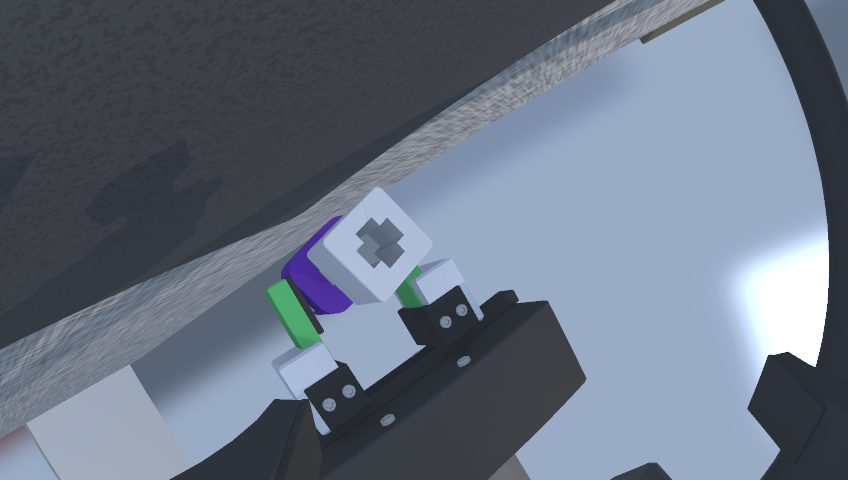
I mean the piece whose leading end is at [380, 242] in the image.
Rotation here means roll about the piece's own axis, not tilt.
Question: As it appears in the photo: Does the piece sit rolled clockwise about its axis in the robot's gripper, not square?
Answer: No
